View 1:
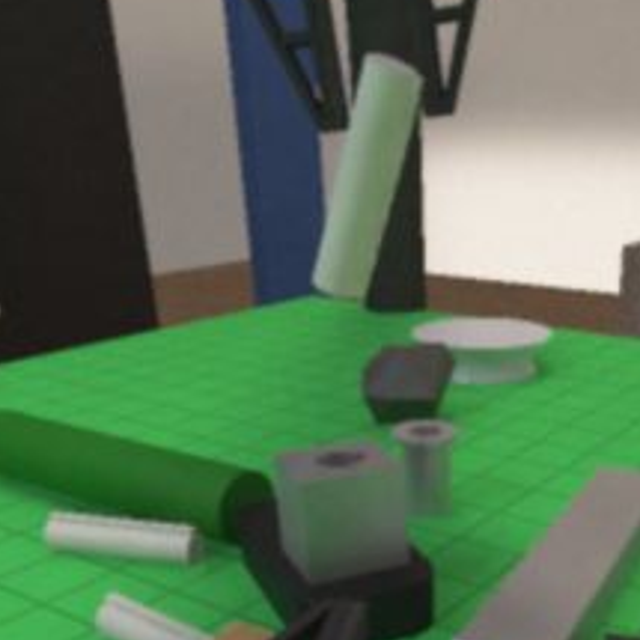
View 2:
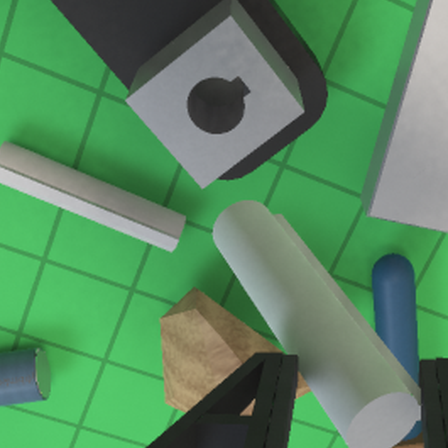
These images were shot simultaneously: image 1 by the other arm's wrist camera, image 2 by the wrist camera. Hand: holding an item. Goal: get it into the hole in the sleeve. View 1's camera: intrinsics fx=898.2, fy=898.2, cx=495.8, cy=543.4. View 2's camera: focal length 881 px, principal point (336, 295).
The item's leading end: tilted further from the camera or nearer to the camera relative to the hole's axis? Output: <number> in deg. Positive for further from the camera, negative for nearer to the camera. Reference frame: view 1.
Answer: 16

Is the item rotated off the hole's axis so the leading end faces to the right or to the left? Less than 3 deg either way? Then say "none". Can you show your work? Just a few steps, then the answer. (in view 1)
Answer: Leading end at (335, 285)
30 mm back along its center line: (369, 150)
If it were straight, that would be at (325, 136)
The difference has a component of 42.6 px to the right
At about 4.98 px/mm, that's 42.6 / 4.98 = 8.6 mm
Its back end leans asin(8.6 / 30) = 17° that way, so its leading end points to the left
Answer: left

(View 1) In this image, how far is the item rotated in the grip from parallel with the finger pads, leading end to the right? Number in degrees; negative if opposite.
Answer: -28

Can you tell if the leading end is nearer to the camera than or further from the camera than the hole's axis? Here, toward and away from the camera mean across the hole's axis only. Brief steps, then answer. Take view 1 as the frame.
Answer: View 1: leading end at (335, 285), hole at (338, 459)
View 2: leading end at (242, 228), hole at (216, 106)
Let g be the gap along the axis, d the offset away from view 1's camera, and s the offset to the right in view 1
s ≈ 2.2 mm
In view 1 it looks 38.0 mm out along the axis: 0.94 g + 0.34 d = 38.0
In view 2 it looks 18.2 mm out along the axis: 0.27 g - 0.87 d - 0.42 s = 18.2
Solving: g = 43.5 mm, d = -8.5 mm
Answer: nearer

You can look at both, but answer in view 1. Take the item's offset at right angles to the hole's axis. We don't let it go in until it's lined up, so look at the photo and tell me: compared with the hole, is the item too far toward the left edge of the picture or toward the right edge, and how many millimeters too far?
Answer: Toward the right edge, 2.2 mm

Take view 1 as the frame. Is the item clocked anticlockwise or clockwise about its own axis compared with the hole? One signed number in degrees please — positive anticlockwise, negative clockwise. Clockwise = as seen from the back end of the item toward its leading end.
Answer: -37

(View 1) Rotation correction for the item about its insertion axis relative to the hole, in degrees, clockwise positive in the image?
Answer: -37

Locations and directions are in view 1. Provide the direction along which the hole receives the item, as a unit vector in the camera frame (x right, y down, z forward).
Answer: [-0.01, 0.90, 0.43]

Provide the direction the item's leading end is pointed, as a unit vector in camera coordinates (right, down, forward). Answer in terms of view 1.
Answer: [-0.33, 0.74, 0.59]

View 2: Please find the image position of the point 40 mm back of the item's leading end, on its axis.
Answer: (358, 390)

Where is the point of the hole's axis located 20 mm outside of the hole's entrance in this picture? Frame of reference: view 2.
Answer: (213, 137)

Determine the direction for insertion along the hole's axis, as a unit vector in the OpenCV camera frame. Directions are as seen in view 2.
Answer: [-0.10, -0.46, 0.88]

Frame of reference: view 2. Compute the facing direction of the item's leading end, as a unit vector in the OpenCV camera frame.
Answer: [-0.44, -0.56, 0.70]

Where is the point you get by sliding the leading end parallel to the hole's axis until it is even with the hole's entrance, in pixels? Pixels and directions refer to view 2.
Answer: (241, 142)

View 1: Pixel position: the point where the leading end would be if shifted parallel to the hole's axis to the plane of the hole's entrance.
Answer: (348, 471)

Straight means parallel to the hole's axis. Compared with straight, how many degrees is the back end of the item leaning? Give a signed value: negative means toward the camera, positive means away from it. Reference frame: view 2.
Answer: +9°

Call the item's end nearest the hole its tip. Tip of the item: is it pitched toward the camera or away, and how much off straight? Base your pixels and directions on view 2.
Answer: Toward, 9°
